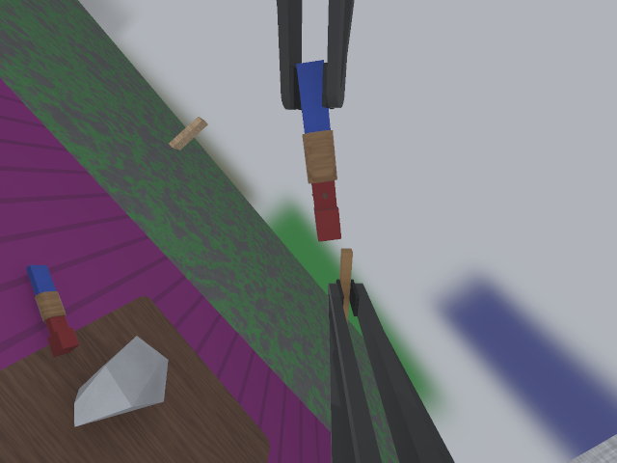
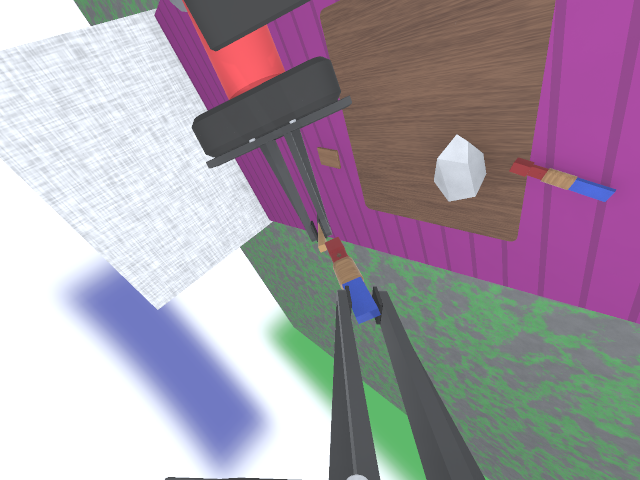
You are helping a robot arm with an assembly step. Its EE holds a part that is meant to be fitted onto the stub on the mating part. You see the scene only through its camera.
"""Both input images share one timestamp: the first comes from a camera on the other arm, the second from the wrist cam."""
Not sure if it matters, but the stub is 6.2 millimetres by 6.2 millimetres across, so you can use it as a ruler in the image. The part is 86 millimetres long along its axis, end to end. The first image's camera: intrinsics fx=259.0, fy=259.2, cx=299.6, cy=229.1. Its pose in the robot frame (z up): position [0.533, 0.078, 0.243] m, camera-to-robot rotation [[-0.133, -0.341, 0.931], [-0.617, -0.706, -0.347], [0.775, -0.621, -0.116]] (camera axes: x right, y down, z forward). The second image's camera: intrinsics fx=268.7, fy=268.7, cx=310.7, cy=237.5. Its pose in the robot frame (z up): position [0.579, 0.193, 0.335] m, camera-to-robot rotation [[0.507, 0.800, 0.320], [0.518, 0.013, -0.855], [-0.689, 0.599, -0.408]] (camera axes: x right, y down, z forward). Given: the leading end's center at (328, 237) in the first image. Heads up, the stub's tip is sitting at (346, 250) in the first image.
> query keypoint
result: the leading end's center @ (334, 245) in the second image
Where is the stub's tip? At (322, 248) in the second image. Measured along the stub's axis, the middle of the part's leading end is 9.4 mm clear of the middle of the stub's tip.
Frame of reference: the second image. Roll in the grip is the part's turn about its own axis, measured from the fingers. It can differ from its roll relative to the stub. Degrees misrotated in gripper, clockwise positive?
-23.8°
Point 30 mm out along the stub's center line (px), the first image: (350, 199)
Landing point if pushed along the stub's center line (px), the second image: (333, 241)
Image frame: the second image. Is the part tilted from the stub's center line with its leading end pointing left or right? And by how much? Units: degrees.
Left, 8.8 deg
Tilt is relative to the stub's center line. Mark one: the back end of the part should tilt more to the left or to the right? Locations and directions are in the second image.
left
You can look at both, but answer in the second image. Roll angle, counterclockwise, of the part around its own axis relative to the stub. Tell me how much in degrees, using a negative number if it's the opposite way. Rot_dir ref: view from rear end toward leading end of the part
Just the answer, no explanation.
0.3
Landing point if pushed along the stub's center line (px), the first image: (328, 252)
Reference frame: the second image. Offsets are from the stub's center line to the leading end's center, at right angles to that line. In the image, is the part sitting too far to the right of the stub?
Yes
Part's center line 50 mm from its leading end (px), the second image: (350, 279)
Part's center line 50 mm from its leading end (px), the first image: (318, 143)
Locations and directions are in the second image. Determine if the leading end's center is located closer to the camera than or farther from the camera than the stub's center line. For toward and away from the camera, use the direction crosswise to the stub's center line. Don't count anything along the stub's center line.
Closer
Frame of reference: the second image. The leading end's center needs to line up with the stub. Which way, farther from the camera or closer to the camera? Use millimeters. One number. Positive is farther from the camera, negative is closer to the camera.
6.1
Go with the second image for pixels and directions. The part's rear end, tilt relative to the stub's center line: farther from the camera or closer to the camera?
Farther
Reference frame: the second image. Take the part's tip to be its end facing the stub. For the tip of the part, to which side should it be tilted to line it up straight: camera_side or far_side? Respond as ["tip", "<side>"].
["tip", "far_side"]
